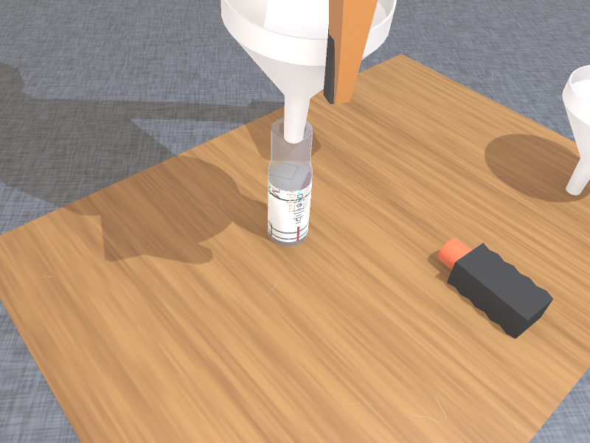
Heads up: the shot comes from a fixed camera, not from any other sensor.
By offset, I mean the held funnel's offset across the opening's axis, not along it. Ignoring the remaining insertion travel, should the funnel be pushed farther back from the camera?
Yes.
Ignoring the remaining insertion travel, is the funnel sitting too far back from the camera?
No.
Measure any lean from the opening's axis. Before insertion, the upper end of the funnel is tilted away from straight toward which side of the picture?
Right
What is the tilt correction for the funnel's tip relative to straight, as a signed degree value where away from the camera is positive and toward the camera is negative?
-7.4°
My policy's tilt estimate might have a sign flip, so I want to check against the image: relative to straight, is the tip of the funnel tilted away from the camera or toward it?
The tip is tilted away from the camera.
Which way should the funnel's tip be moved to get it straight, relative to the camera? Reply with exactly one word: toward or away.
toward
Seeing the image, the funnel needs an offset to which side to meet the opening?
The left
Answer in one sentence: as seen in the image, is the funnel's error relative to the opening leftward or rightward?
Its error is rightward.
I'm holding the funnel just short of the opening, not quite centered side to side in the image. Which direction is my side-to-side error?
Rightward.
